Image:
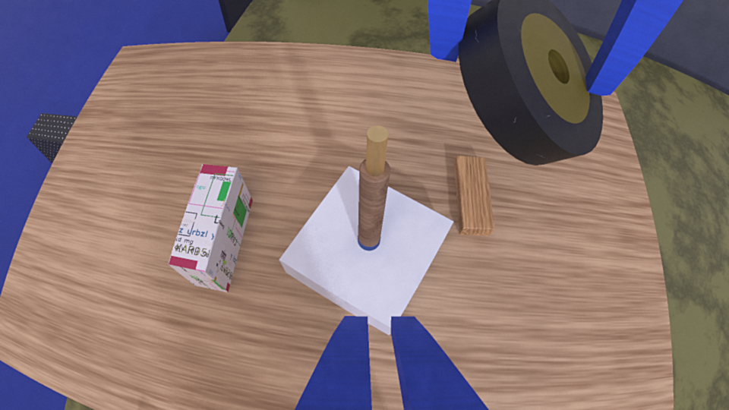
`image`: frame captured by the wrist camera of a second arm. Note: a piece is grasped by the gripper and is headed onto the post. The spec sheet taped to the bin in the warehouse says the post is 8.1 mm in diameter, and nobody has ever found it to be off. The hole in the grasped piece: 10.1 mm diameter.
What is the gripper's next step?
Tilt the piece's upper end 31.8° left and 9.9° away from the camera, pivoting on its lower end. Shift the piece 41 mm left. Then slide it straight on.
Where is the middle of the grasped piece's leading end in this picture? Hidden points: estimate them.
x=518, y=84
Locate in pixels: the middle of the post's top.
x=377, y=133
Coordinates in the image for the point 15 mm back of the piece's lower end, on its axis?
x=558, y=66
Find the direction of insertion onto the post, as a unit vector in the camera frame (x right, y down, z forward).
[-0.02, 0.47, 0.88]
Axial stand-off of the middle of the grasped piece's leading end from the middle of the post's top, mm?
42 mm
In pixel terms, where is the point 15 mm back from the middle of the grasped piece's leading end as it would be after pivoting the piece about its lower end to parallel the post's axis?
x=535, y=46
